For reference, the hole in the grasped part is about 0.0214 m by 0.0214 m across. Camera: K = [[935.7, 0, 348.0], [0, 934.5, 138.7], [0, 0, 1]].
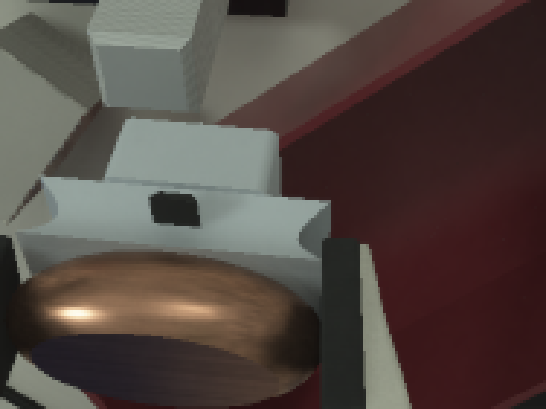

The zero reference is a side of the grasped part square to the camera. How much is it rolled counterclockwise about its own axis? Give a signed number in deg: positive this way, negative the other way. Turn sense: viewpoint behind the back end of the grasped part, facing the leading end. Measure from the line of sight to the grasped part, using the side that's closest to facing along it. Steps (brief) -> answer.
Across its leading end, its midline runs from [133, 168] to [280, 181]
Square to the camera, that would run from [133, 156] to [278, 193]
So it's rolled about 14° counterclockwise
Answer: 14

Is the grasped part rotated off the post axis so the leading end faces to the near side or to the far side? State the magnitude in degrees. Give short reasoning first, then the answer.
Leading end at [206, 174]
30 mm back along its center line: [173, 299]
If it were straight, that would be at [177, 298]
The difference has a component of 2.2 px to the far side
At about 3.15 px/mm, that's 2.2 / 3.15 = 0.7 mm
Its back end leans asin(0.7 / 30) = 1° that way, so its leading end points to the near side
Answer: 1° to the near side

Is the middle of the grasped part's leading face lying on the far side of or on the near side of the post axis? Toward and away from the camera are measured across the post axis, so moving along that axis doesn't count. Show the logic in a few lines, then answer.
Leading end at [206, 174], post at [143, 79]
Gap along the axis ≈ 17.0 mm
Pushed straight on, it lands at [220, 116]
Its miss has a component of 14.6 px to the far side
Scale that way ≈ 3.36 px/mm
Offset = 14.6 / 3.36 = 4.3 mm
Answer: Far side

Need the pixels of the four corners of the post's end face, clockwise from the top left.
[95, 44], [180, 50], [188, 112], [108, 106]

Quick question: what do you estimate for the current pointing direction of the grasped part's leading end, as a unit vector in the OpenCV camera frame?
[0.09, -0.72, 0.69]

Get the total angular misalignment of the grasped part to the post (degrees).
2
